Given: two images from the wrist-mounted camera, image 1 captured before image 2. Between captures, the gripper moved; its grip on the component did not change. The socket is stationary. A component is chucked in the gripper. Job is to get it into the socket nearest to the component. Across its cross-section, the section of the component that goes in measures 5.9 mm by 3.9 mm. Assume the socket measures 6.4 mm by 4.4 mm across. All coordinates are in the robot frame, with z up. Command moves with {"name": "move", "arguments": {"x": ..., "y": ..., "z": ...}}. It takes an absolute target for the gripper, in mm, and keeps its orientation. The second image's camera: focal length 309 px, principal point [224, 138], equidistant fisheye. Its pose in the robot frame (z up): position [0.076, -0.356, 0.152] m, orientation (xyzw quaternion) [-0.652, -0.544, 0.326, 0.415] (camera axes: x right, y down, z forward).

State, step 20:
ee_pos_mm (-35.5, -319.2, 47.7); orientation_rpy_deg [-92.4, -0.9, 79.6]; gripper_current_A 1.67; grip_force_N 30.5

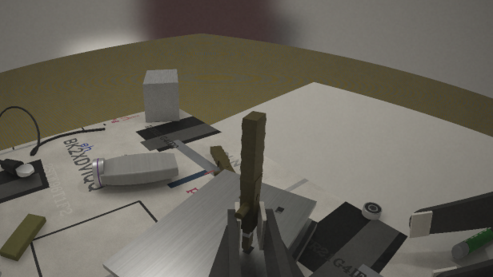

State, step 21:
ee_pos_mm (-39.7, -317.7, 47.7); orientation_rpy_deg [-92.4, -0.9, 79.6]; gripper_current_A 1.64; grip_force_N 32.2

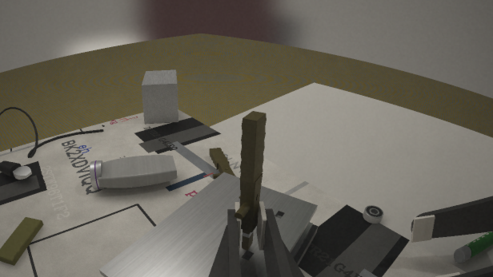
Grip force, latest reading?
32.2 N
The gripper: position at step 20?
(-35.5, -319.2, 47.7)
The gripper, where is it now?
(-39.7, -317.7, 47.7)
